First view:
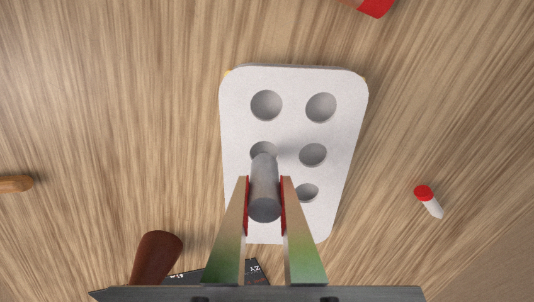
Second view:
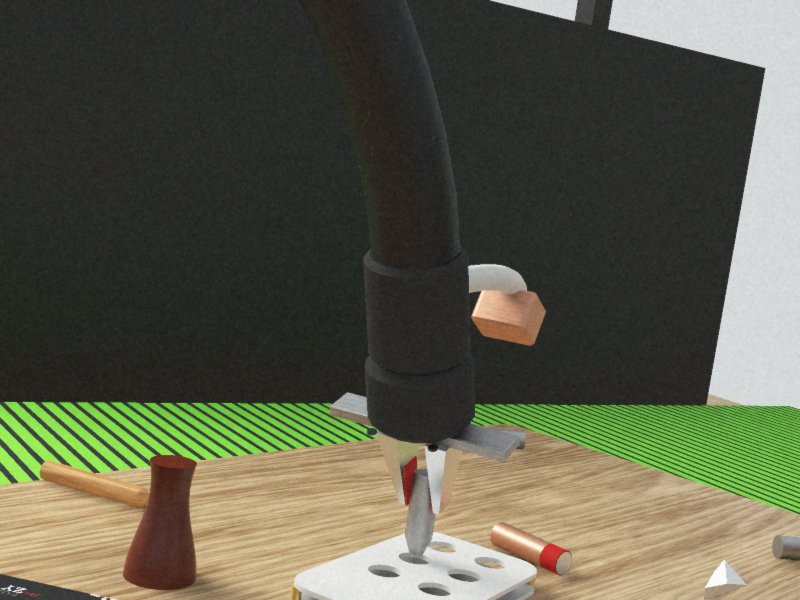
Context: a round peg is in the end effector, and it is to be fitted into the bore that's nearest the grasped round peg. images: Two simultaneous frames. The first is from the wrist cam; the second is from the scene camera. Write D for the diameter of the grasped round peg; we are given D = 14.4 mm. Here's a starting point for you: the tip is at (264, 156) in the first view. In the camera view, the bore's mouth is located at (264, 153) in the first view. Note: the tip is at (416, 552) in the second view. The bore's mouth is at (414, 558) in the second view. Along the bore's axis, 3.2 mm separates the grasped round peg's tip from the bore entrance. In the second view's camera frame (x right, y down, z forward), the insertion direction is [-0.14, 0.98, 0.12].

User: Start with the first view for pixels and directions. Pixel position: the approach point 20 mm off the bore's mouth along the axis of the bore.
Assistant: (264, 173)
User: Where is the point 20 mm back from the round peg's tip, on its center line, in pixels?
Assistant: (264, 177)
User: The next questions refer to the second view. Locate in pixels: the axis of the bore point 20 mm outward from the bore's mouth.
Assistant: (420, 521)
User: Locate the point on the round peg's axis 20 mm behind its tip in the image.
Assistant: (421, 515)
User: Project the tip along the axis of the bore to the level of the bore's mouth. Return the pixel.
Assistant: (415, 558)
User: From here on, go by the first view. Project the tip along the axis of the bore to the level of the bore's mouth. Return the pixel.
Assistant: (264, 154)
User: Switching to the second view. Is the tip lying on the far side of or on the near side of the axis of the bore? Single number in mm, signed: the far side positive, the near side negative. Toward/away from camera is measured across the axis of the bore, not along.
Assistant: -0.1
